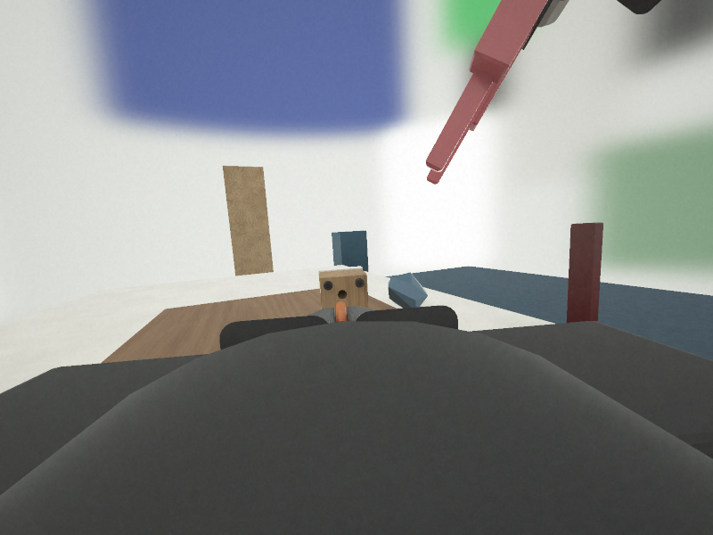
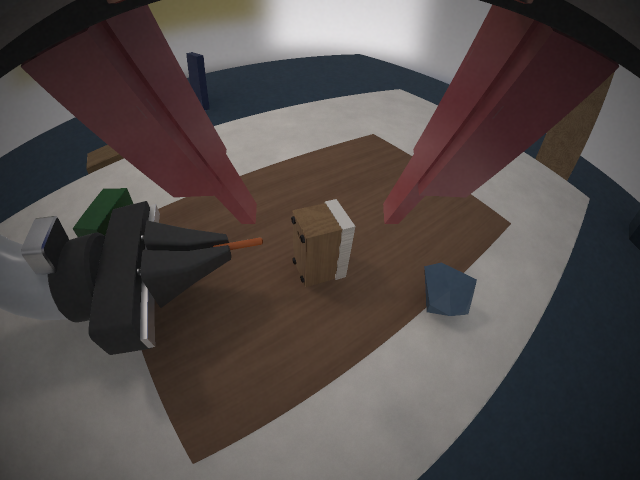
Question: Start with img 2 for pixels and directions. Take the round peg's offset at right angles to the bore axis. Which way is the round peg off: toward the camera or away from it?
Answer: Away from the camera, 2.1 mm.

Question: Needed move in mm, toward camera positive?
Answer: 2.1 mm

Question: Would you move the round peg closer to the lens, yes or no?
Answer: Yes

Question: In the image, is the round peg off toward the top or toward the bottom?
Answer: Top

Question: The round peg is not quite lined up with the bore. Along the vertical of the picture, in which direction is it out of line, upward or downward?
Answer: Upward

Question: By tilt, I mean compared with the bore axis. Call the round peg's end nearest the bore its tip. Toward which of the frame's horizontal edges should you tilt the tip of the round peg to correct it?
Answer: Toward the top edge

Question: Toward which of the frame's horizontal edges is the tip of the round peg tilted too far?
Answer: Toward the bottom edge

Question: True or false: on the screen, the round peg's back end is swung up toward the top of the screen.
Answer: True
